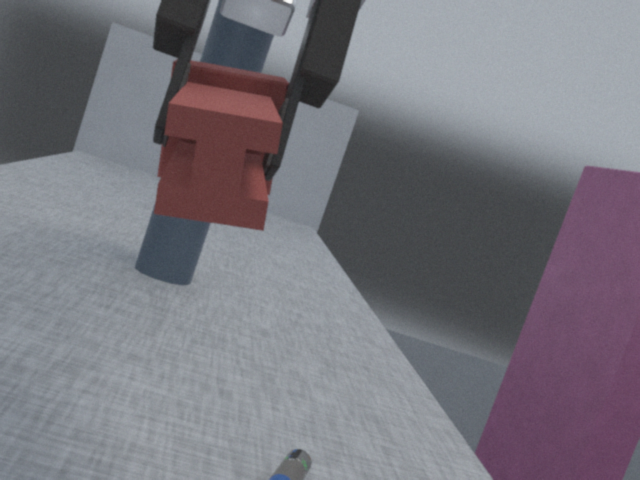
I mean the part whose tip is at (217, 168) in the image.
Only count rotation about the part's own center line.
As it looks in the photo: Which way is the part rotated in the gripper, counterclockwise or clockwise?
counterclockwise
